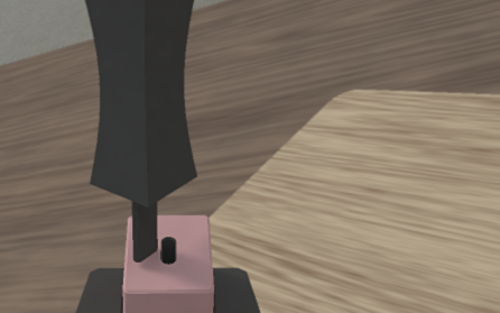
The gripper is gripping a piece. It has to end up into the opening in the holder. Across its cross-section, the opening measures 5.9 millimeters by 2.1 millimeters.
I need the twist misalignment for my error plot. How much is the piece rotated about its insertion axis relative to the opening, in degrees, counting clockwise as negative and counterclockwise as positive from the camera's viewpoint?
-39°
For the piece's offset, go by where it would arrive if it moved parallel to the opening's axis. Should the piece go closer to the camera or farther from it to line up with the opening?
Farther
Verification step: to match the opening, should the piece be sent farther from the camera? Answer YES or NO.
YES
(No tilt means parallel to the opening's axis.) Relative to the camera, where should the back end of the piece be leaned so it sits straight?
Toward the camera
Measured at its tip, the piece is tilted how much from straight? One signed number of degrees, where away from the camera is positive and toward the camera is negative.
-10°
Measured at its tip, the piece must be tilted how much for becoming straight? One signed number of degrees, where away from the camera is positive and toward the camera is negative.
+10°
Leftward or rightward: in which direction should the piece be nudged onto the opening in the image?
Rightward
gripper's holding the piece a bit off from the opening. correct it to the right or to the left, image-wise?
to the right
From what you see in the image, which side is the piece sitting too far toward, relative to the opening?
The left
